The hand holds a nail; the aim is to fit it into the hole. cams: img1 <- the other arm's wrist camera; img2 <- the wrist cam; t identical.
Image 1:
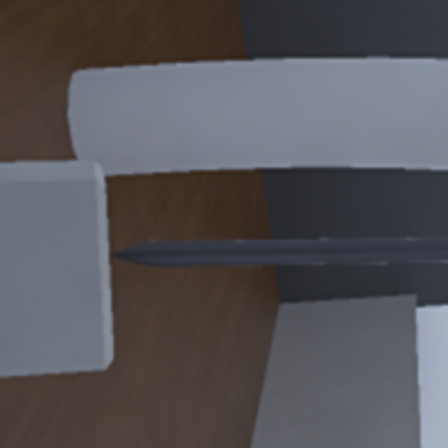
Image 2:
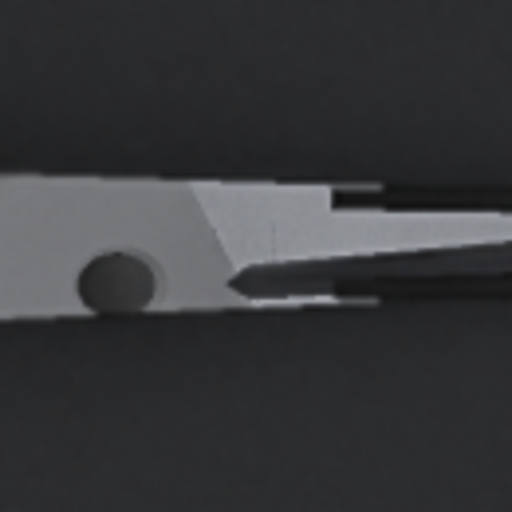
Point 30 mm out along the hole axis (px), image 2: (388, 282)
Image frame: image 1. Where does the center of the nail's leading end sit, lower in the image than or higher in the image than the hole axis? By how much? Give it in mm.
Higher, 1.4 mm
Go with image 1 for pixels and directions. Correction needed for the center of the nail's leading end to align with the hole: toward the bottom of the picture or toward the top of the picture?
Down
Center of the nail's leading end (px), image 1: (110, 255)
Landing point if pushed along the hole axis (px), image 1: (108, 255)
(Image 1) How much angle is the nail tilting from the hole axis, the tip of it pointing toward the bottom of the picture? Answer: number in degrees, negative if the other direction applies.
-1.6
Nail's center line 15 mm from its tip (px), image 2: (365, 273)
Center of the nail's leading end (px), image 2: (228, 284)
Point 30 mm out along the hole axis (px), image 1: (427, 256)
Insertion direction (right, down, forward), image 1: [-0.96, 0.05, -0.26]
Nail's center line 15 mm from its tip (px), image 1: (285, 252)
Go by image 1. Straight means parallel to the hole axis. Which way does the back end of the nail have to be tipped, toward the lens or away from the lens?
Away from the lens
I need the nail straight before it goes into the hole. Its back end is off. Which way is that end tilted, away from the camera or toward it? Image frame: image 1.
Toward the camera.
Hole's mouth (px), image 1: (108, 270)
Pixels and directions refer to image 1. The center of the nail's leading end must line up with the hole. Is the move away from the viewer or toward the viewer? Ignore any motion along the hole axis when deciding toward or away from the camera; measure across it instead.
Away
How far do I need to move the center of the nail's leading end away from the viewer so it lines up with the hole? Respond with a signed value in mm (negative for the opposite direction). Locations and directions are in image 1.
5.3
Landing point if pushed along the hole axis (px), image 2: (227, 284)
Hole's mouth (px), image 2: (120, 285)
